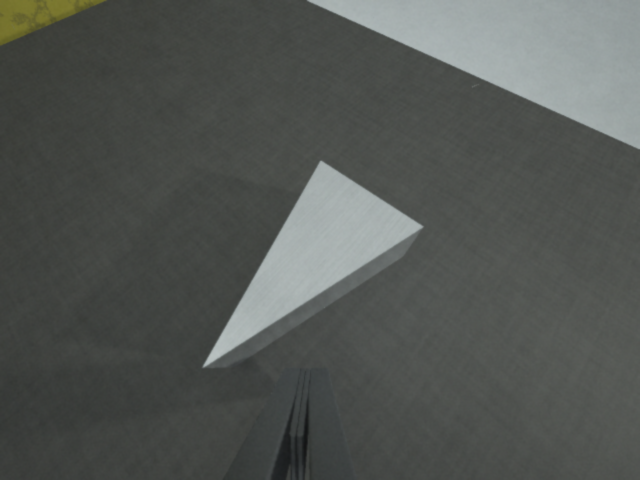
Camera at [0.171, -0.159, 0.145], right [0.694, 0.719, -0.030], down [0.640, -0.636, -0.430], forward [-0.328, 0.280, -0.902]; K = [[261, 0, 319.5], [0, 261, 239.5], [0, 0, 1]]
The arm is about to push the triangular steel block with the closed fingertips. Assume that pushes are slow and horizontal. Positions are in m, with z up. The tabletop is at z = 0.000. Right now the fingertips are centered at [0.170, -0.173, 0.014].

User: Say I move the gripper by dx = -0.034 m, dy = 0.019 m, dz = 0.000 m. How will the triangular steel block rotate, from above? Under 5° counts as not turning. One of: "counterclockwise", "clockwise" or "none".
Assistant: clockwise

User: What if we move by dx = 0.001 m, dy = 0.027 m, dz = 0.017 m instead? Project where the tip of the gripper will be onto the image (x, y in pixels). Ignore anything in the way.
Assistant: [353, 337]

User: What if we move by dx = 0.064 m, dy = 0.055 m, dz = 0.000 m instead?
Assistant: [505, 407]
